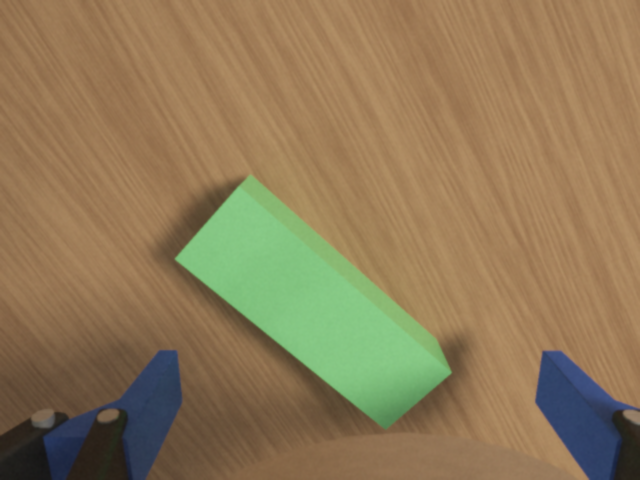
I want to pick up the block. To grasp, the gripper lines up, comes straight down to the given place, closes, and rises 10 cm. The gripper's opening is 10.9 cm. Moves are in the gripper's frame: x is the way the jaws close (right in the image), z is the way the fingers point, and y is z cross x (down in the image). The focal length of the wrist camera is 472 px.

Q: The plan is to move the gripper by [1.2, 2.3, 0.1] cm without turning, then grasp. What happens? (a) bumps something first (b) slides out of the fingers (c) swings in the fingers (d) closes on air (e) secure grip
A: d
